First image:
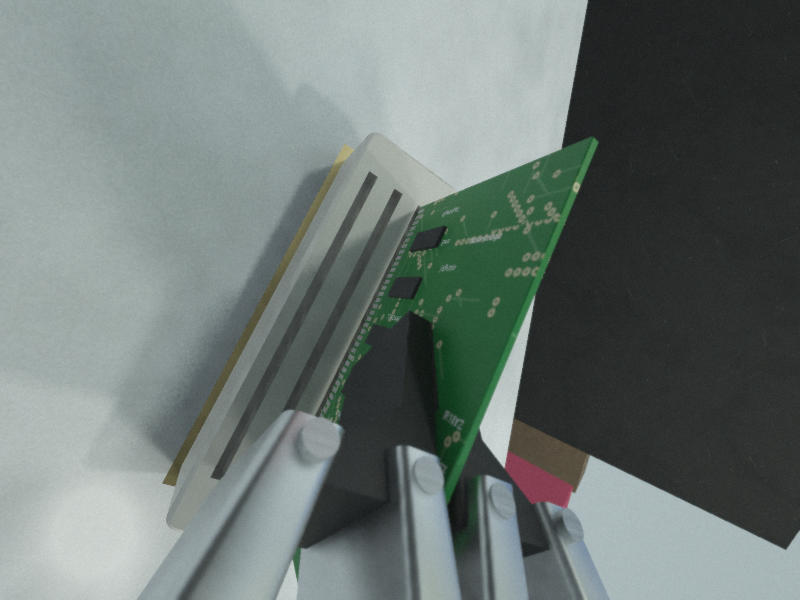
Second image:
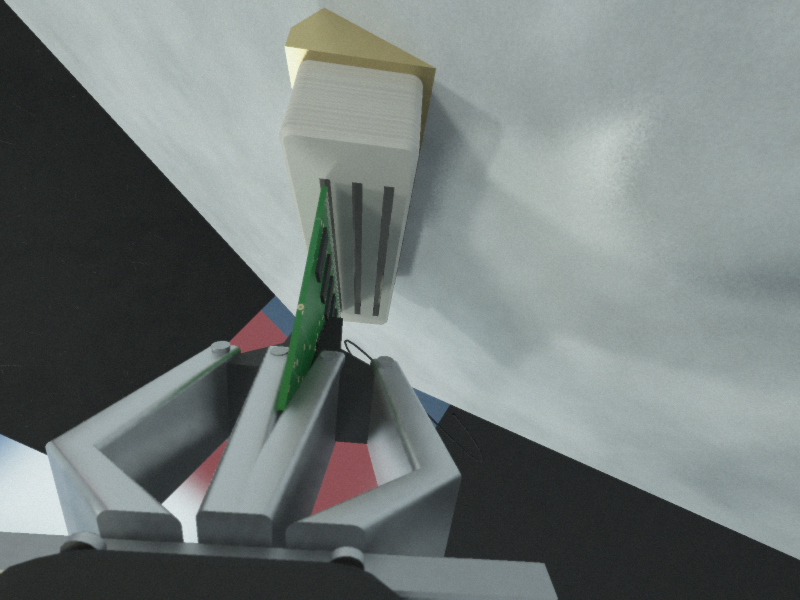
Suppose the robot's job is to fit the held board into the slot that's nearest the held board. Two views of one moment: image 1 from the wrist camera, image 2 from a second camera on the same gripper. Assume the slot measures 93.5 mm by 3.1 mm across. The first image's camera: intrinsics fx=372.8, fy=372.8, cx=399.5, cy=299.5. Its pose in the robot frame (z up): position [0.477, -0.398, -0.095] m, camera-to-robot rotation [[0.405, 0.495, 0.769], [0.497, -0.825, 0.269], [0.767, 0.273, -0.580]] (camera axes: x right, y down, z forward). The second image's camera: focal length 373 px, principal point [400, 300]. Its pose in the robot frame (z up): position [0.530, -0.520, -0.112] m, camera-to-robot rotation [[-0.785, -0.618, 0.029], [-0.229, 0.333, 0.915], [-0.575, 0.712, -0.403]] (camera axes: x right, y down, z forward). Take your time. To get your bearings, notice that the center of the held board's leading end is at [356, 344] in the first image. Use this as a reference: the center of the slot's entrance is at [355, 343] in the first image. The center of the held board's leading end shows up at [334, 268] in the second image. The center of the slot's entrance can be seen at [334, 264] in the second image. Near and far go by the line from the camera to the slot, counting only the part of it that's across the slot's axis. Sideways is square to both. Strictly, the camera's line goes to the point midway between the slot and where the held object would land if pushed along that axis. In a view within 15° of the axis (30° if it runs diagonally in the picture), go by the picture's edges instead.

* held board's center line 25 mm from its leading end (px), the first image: [389, 360]
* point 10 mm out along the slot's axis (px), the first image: [366, 348]
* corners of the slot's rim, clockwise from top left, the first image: [416, 207], [424, 212], [287, 494], [277, 491]
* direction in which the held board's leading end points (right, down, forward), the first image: [-0.40, -0.04, 0.91]
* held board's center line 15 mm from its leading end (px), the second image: [328, 303]
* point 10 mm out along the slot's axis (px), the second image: [330, 287]
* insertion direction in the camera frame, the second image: [0.07, -0.90, 0.43]
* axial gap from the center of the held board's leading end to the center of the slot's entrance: 1.7 mm
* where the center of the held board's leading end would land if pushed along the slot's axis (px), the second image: [334, 264]
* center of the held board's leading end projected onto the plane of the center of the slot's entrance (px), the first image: [355, 343]
